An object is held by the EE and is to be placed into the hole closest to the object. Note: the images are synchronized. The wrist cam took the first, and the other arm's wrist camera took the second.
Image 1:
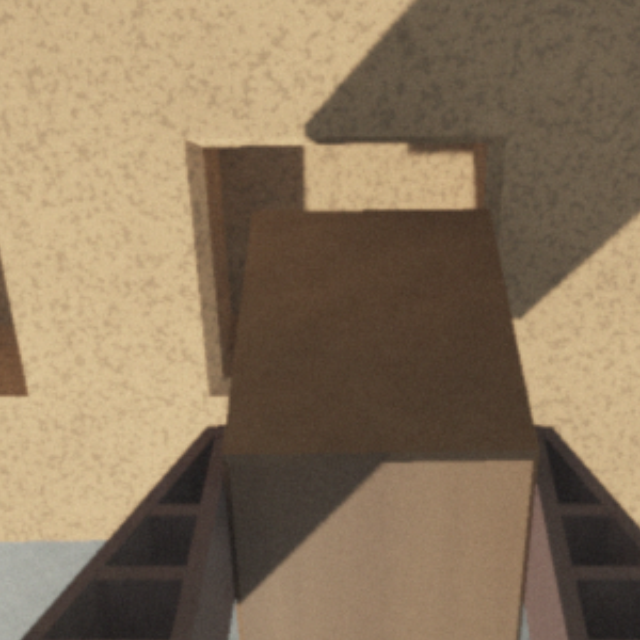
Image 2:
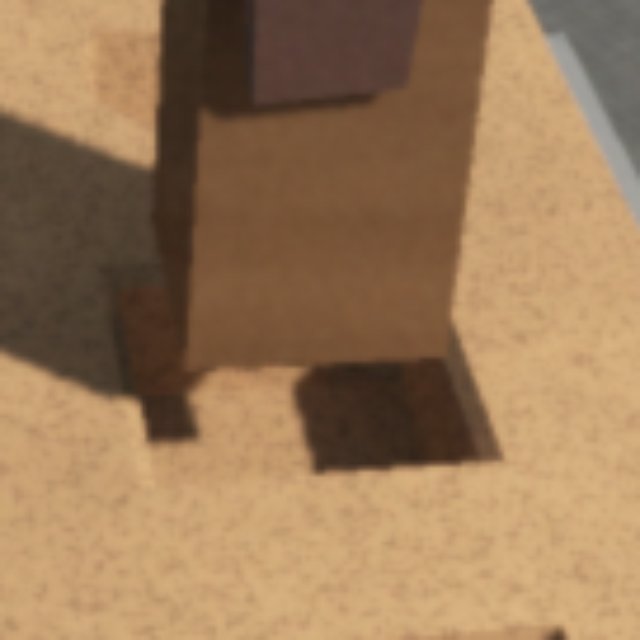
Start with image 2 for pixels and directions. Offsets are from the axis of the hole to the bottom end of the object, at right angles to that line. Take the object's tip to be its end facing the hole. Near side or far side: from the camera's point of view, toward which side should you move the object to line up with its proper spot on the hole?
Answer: Near side
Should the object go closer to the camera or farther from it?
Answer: Closer
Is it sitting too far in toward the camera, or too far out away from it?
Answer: Too far out away from it
